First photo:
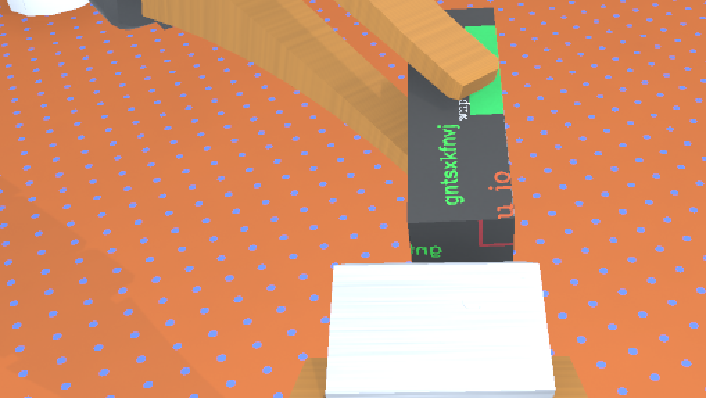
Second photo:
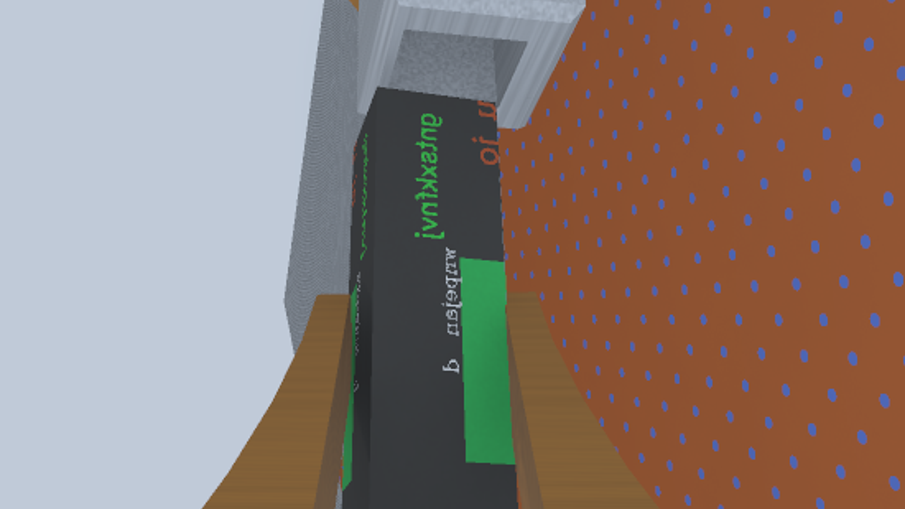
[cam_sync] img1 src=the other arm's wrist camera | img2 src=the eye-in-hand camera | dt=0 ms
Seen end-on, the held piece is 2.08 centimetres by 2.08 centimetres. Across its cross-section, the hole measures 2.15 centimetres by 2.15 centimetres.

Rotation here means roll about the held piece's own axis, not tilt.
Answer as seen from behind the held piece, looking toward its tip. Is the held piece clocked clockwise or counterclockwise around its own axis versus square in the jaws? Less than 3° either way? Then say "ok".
clockwise
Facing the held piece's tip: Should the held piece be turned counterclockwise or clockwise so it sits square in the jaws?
clockwise
